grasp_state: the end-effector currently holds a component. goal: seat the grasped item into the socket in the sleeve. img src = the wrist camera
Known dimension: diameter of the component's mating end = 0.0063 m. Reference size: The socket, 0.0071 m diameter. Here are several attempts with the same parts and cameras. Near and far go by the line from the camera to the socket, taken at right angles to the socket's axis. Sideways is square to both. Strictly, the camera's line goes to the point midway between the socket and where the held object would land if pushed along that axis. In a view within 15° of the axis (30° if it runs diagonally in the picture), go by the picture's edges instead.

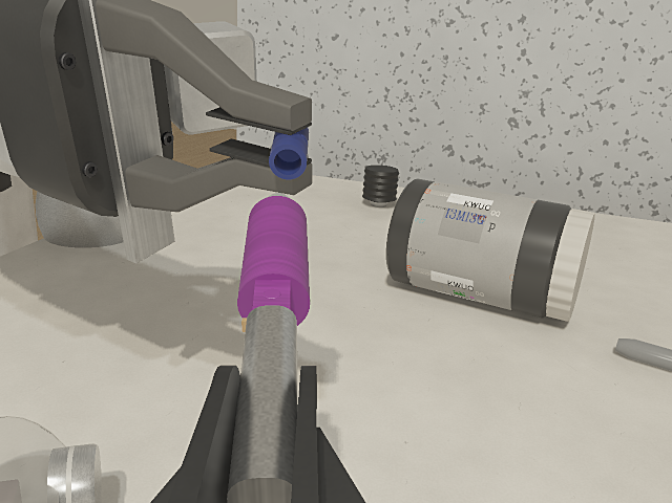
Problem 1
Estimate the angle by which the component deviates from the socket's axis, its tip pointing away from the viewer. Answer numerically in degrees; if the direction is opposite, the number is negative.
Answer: 1

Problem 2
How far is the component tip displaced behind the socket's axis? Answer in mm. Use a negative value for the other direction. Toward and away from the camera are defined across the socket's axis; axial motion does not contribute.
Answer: 2.5

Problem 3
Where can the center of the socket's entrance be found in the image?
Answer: (287, 162)

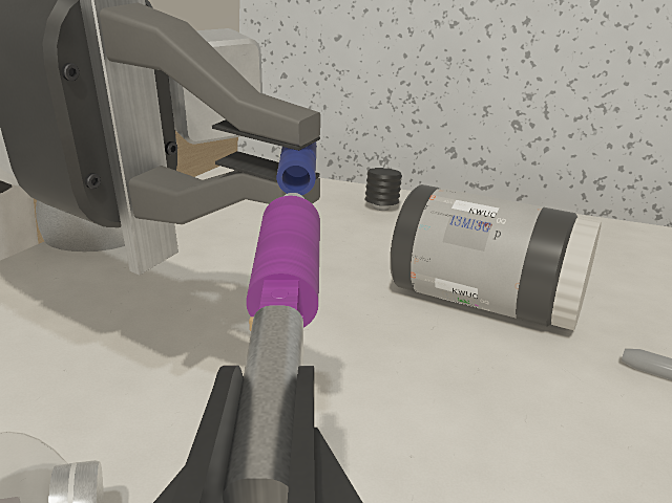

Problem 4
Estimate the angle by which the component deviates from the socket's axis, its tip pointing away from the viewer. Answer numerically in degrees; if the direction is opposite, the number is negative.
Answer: 0

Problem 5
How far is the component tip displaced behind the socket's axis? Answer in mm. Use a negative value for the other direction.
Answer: 0.0

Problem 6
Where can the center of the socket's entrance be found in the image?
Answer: (296, 178)

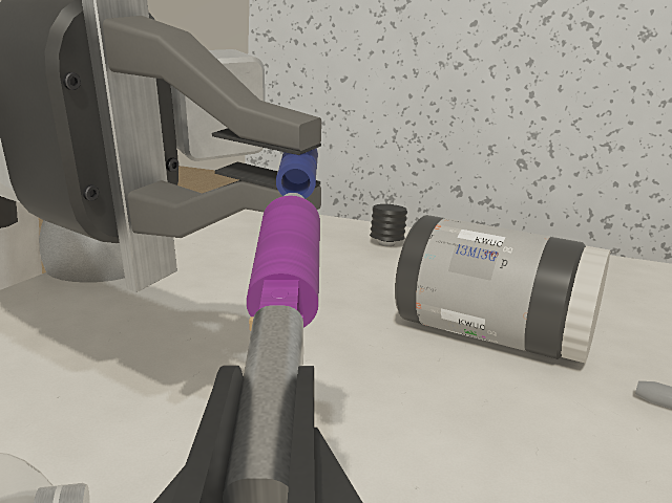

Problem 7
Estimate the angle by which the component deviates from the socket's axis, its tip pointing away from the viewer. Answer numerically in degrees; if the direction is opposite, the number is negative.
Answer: -4

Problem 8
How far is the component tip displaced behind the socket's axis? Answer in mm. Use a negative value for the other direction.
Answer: 1.5

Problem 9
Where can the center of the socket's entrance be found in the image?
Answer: (295, 182)

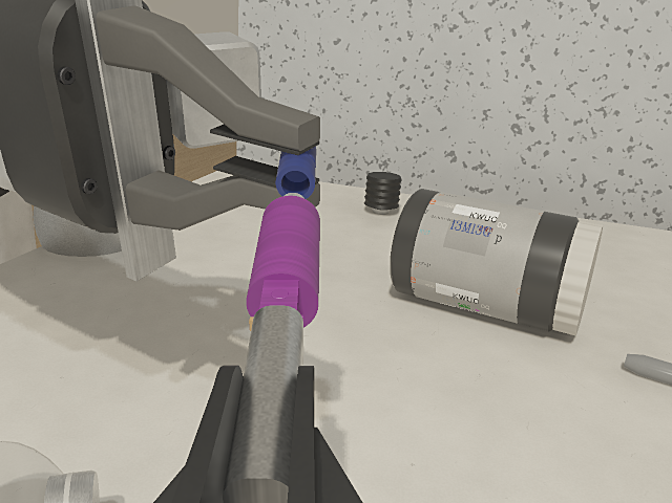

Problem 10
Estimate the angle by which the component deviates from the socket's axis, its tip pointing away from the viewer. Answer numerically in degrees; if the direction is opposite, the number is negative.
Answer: 0

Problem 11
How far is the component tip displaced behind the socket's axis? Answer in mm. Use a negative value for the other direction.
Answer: 0.0

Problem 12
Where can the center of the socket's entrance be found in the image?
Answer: (295, 183)

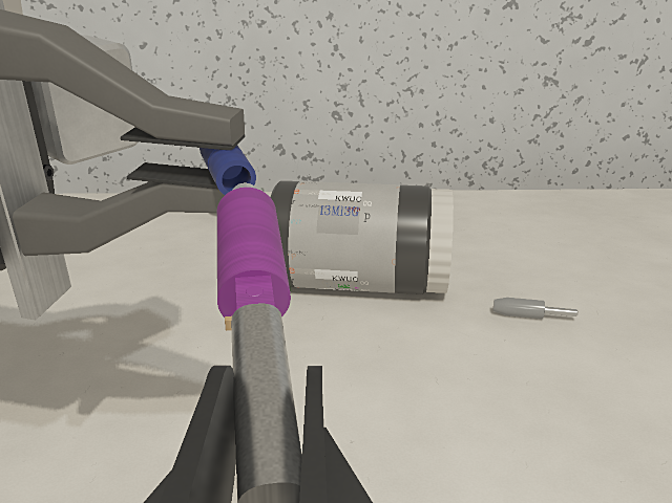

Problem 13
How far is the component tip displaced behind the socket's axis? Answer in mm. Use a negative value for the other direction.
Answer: -0.2

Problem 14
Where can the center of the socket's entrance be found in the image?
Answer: (236, 179)

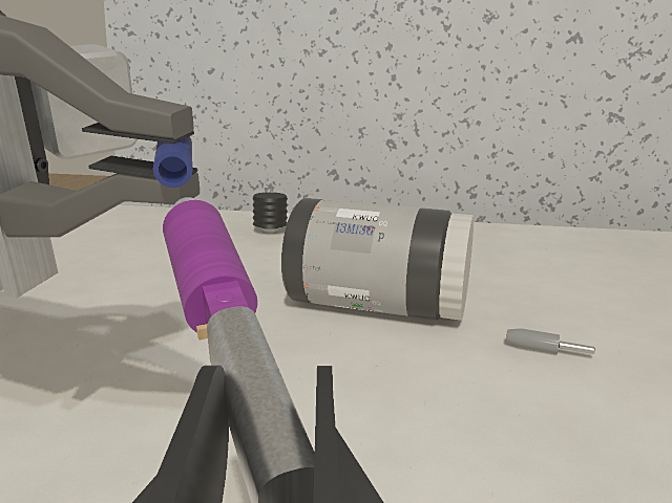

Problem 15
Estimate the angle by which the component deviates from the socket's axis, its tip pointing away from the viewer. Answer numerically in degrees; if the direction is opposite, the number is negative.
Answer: -2

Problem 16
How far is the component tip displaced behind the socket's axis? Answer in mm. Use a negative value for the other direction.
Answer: 1.3

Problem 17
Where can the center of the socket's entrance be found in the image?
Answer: (172, 169)

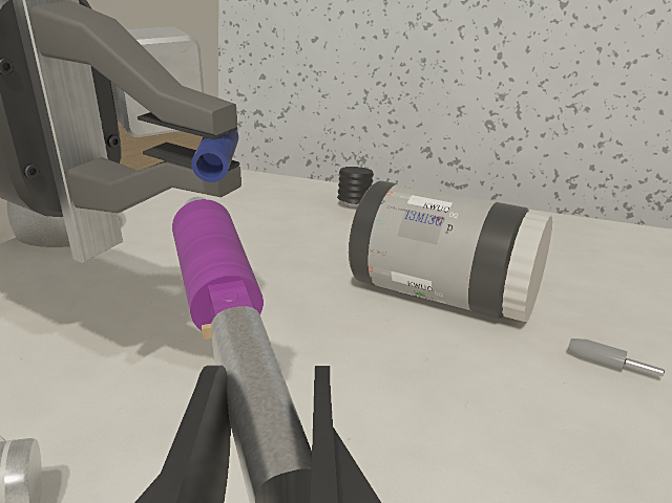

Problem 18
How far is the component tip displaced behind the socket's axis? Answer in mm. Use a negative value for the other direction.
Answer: -1.7

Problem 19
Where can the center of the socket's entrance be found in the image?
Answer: (209, 165)

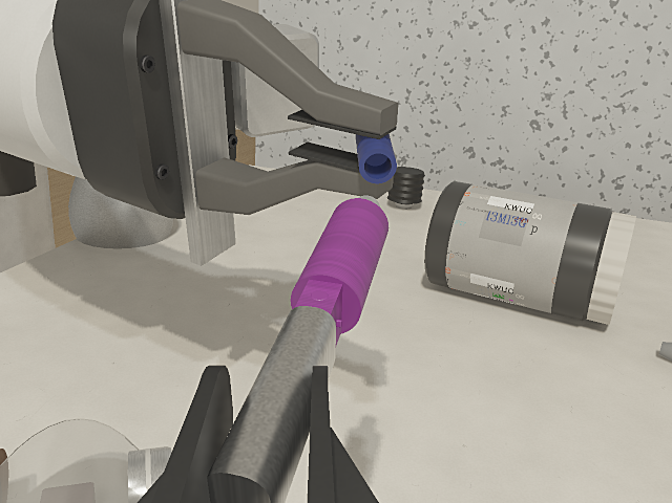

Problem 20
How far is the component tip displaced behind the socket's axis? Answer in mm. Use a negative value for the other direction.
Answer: 0.7

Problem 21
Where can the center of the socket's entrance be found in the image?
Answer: (377, 166)
